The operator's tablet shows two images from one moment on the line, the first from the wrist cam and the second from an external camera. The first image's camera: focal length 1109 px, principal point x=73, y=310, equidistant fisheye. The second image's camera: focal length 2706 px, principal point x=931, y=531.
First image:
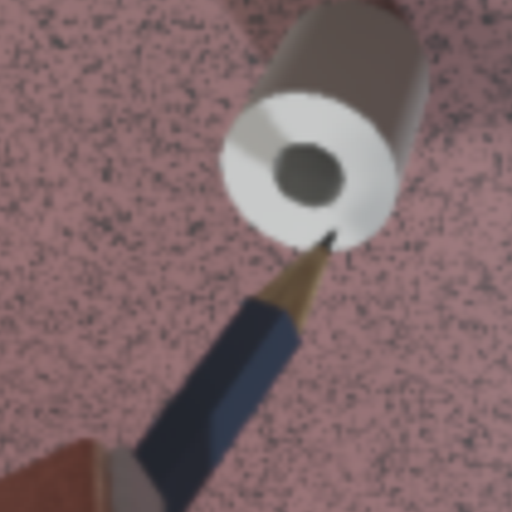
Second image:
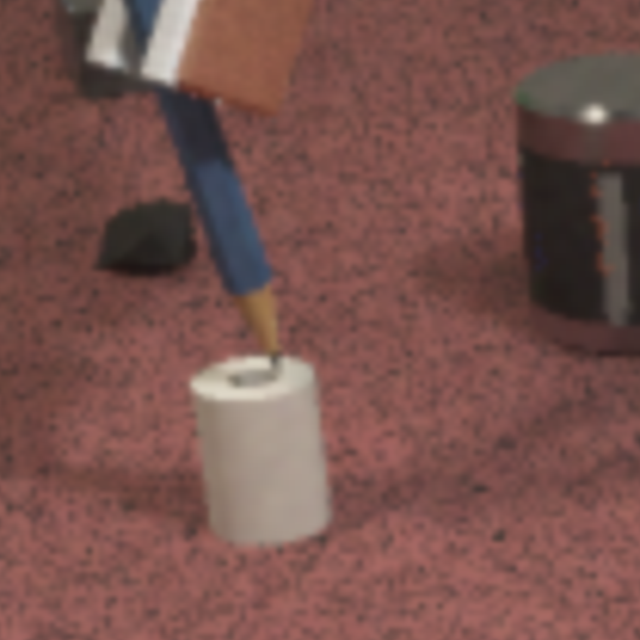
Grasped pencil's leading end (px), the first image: x=335, y=230
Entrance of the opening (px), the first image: x=308, y=175
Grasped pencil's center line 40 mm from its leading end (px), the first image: x=173, y=460
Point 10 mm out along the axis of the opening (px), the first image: x=288, y=219
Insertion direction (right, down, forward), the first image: [0.40, -0.60, 0.69]
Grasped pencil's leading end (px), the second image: x=279, y=371
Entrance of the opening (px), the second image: x=253, y=378
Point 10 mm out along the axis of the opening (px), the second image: x=247, y=328
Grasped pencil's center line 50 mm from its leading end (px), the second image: x=195, y=129
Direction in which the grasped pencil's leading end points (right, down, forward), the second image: [0.16, 0.82, 0.55]
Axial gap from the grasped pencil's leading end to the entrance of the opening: 0.27 cm
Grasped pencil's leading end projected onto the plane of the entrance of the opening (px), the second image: x=280, y=385
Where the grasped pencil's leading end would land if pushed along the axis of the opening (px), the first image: x=339, y=219

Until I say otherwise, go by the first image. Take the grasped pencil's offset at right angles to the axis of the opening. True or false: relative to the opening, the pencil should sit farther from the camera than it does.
False

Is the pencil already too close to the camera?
No

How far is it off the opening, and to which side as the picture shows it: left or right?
5.7 mm to the right

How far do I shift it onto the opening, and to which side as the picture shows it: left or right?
5.7 mm to the left

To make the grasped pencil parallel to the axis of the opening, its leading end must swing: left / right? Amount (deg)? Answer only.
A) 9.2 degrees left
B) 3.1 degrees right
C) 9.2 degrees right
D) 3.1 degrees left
A

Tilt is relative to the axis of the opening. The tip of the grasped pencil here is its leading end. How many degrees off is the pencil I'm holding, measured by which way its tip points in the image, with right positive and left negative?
9.2°

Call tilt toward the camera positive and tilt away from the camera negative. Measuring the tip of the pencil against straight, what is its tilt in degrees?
+8.8°
